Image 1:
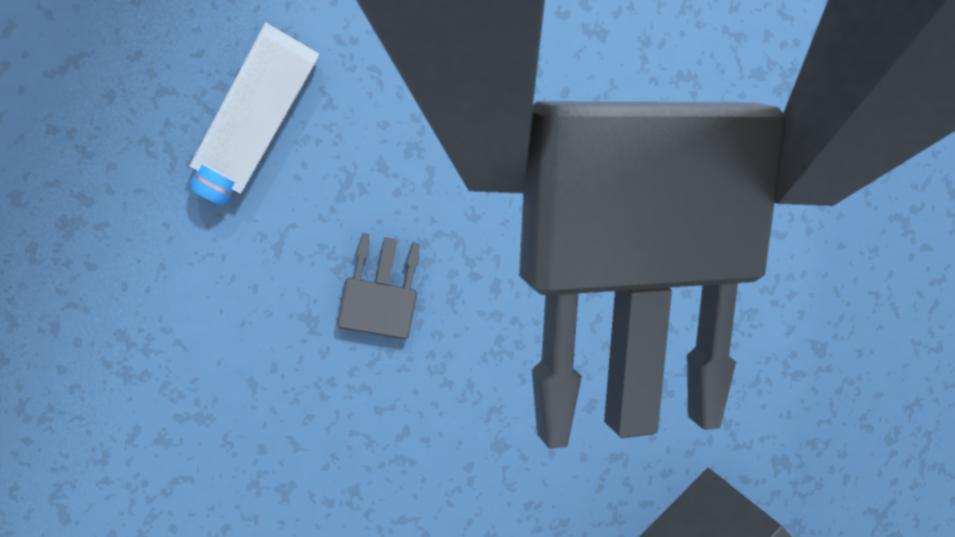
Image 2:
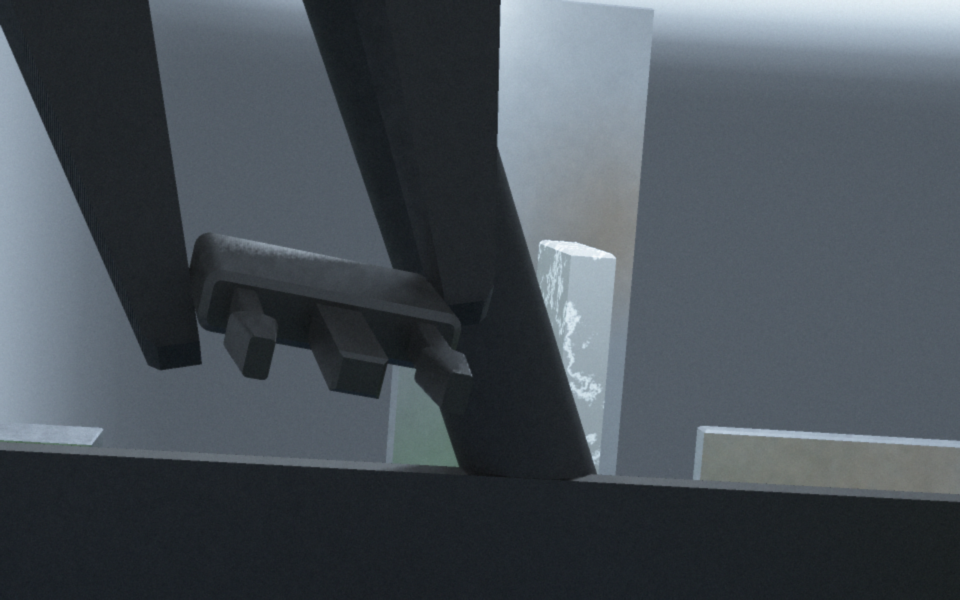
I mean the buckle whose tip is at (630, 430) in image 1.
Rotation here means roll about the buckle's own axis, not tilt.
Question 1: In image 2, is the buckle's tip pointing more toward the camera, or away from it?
toward

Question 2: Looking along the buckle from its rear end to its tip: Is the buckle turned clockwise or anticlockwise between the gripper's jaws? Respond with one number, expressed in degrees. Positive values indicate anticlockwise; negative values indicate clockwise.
19

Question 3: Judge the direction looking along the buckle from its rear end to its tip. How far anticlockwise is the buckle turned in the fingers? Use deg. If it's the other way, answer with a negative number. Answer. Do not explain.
19

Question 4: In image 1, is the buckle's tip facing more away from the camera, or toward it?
away
